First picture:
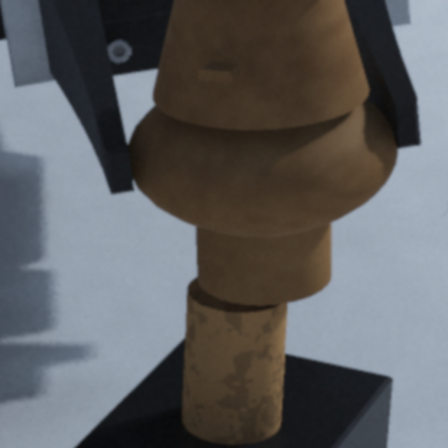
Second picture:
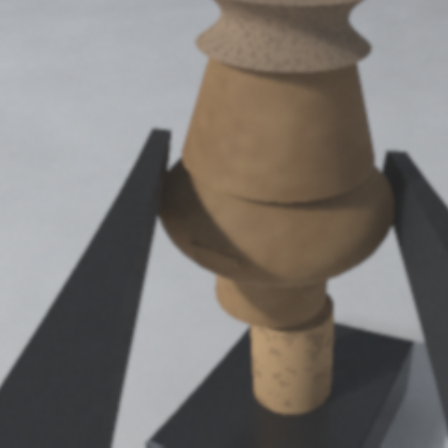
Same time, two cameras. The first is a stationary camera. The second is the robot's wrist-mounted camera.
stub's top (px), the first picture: (237, 290)
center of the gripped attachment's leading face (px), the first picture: (264, 278)
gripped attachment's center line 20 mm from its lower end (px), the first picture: (261, 162)
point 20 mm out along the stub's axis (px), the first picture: (243, 176)
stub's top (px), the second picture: (292, 305)
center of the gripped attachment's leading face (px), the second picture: (270, 292)
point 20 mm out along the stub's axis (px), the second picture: (291, 222)
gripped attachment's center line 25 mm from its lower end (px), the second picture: (277, 185)
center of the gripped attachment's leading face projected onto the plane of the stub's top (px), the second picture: (271, 303)
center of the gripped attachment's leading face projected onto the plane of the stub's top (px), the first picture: (263, 293)
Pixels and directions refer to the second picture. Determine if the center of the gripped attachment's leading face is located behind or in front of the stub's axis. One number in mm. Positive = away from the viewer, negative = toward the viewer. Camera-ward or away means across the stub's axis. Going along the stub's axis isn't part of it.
1
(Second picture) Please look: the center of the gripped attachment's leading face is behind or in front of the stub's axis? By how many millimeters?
1 mm behind
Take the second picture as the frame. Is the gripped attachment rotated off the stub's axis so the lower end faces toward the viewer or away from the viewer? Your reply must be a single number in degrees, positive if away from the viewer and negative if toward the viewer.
1
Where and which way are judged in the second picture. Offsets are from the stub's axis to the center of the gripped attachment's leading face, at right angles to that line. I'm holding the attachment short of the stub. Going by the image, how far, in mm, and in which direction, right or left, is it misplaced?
4 mm, left
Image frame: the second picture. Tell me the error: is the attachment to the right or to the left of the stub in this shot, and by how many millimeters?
To the left, 4 millimeters
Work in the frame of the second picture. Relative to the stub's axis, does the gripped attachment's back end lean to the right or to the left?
right
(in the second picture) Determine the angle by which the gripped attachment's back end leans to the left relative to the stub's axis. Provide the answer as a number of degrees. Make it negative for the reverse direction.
-4
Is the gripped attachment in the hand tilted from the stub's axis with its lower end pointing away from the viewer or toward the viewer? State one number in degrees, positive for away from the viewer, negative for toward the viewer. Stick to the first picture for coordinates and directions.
-1
